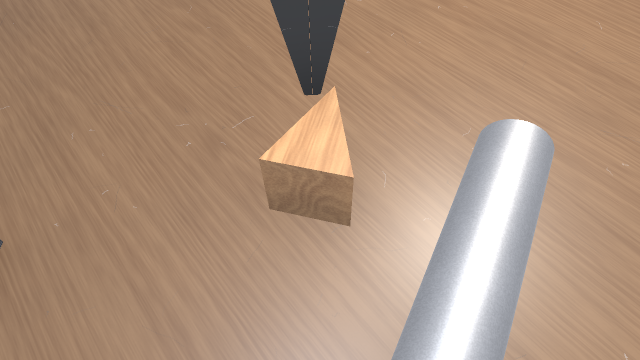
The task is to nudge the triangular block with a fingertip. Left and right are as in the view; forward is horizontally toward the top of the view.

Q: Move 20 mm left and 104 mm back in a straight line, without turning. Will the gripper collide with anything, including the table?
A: Yes.
